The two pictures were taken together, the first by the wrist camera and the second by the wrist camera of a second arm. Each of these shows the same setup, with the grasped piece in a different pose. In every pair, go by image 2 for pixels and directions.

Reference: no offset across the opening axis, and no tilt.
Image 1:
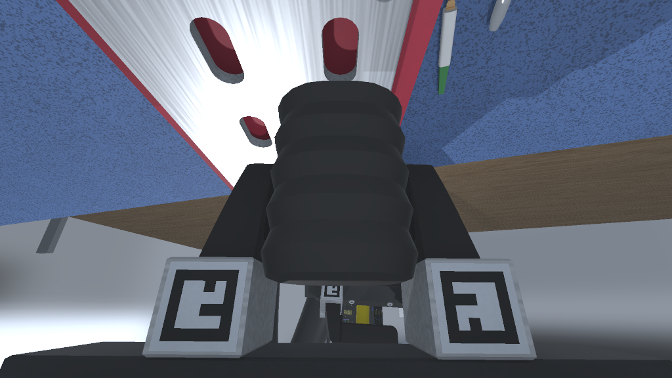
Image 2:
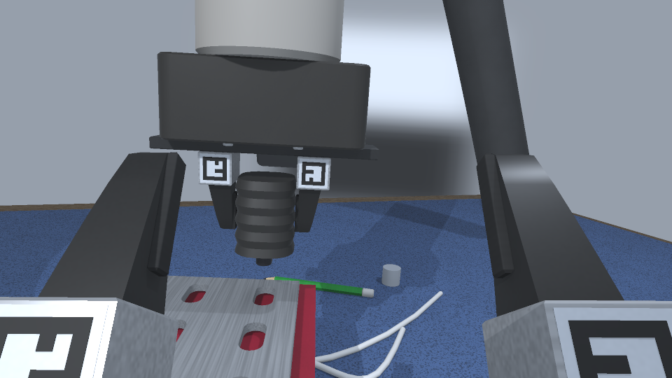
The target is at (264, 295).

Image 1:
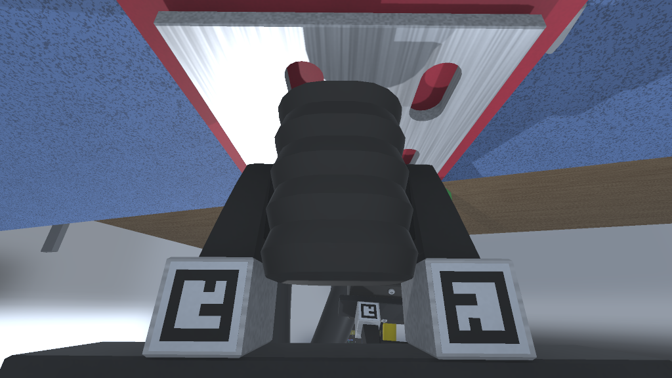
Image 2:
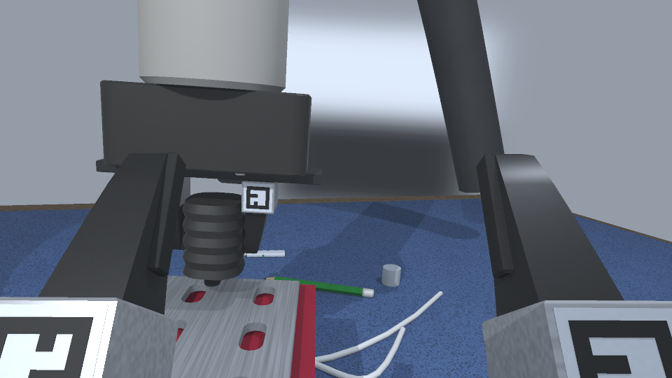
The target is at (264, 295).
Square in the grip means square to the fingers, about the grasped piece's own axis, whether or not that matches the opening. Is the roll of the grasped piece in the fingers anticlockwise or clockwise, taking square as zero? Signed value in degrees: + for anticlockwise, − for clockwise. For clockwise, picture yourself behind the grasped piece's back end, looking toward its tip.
0
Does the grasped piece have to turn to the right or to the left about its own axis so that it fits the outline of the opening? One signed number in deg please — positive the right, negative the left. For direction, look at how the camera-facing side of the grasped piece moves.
0
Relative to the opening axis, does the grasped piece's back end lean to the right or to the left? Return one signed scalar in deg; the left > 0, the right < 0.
-1
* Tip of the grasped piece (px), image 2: (214, 278)
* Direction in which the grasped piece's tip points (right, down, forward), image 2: [-0.07, 0.98, 0.21]

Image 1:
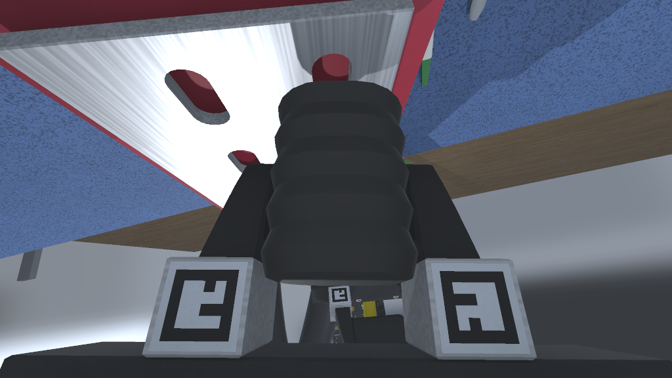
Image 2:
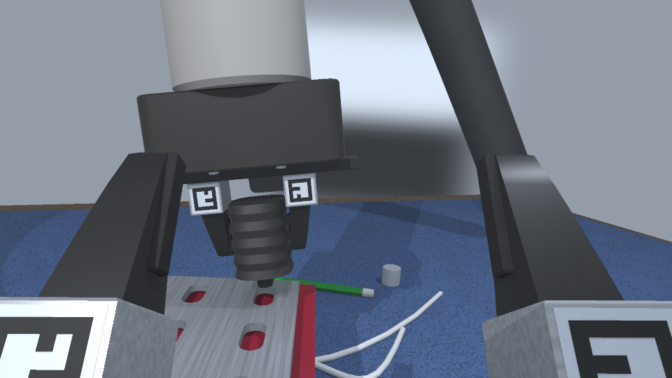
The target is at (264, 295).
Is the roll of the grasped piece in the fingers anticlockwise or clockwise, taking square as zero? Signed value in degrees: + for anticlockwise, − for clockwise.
0
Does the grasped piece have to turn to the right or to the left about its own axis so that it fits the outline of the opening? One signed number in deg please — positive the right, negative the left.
0
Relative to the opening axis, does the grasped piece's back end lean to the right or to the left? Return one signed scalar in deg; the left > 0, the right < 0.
+8
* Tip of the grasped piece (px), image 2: (266, 281)
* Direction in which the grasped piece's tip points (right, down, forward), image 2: [0.09, 0.99, 0.15]

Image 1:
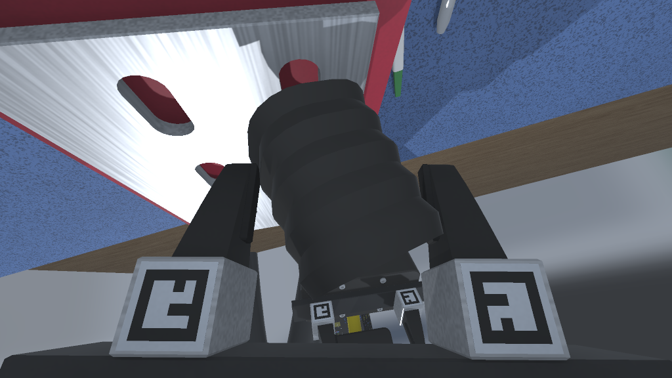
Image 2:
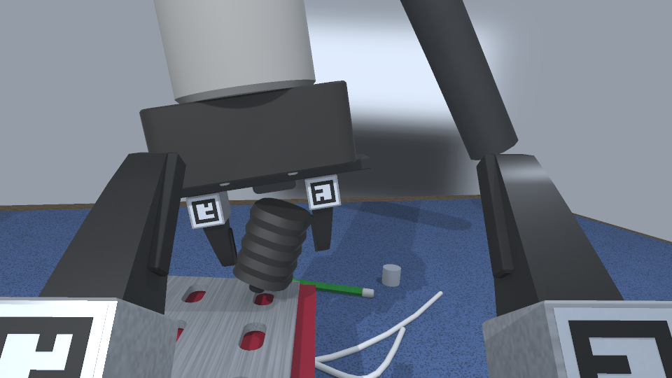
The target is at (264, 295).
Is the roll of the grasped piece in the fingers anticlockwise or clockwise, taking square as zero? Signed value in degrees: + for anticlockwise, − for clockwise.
-17
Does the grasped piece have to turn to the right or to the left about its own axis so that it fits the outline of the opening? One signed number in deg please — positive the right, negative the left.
+13
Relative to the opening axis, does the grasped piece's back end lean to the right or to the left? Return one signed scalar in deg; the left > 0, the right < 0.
-14
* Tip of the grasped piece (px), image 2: (260, 285)
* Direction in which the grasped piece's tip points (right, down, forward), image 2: [-0.31, 0.93, 0.21]

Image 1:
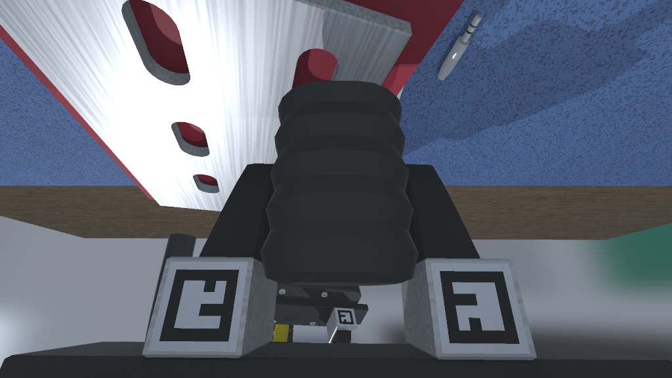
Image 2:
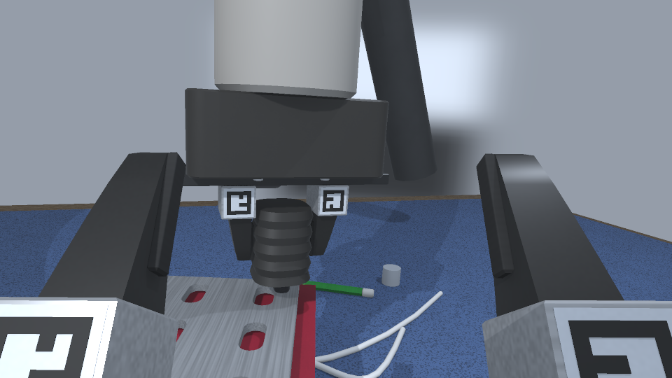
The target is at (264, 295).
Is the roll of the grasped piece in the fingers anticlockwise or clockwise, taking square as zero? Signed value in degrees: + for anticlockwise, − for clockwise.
0
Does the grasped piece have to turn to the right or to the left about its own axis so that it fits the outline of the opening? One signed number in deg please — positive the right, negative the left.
-17
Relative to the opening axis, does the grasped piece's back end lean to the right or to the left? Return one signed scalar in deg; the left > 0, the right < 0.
0
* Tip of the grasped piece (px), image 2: (279, 285)
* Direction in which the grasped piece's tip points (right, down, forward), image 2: [-0.06, 0.98, 0.21]

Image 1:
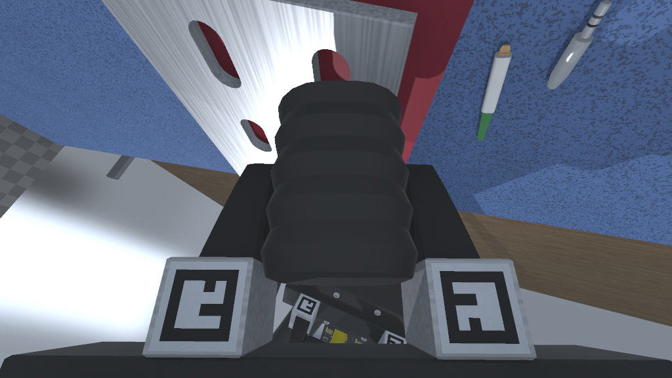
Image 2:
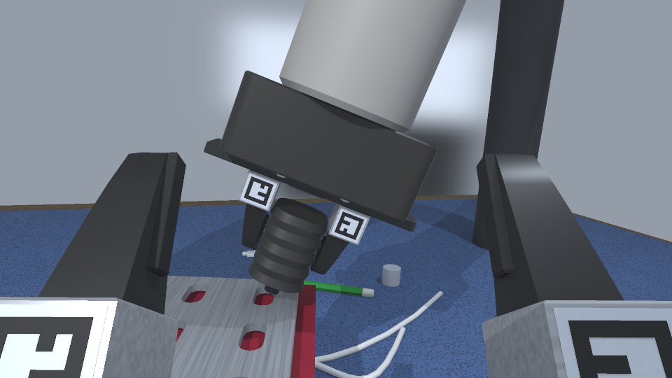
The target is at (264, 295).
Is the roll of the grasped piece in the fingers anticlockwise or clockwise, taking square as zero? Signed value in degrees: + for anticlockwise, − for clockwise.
0
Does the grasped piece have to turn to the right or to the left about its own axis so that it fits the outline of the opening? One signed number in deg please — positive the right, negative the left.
+1
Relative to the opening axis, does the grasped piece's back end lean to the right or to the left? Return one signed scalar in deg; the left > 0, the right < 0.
-18
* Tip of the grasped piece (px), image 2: (272, 285)
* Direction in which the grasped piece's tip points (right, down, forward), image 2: [-0.37, 0.91, 0.20]
